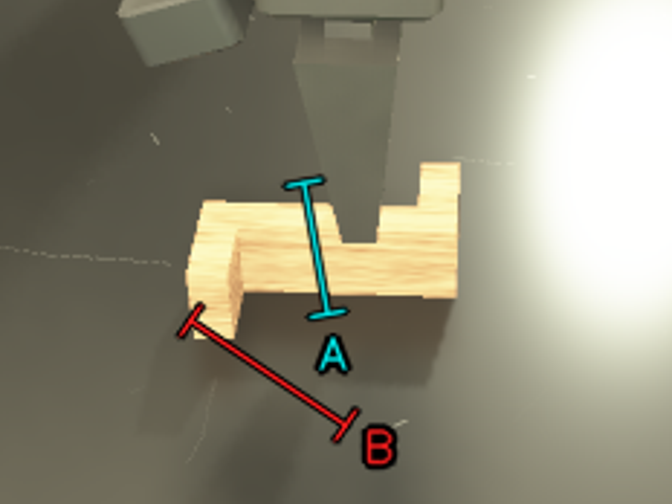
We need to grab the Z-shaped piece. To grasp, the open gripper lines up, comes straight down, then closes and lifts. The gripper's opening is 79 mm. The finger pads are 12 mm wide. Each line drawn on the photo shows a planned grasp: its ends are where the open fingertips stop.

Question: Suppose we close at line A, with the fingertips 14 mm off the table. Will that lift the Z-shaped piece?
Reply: Yes
